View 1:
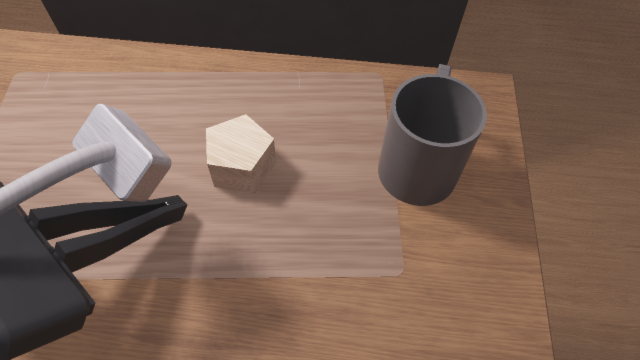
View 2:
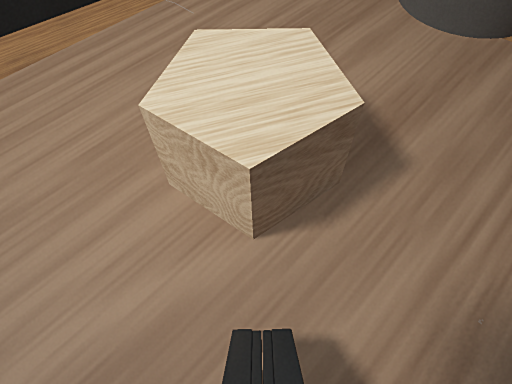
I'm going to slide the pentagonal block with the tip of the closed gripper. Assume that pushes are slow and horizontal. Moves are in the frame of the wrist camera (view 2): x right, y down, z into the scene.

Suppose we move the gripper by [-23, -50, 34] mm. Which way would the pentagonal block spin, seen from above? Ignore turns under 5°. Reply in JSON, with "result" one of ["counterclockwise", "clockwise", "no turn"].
{"result": "clockwise"}

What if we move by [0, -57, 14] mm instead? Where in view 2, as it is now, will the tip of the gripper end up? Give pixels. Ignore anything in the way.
[262, 147]
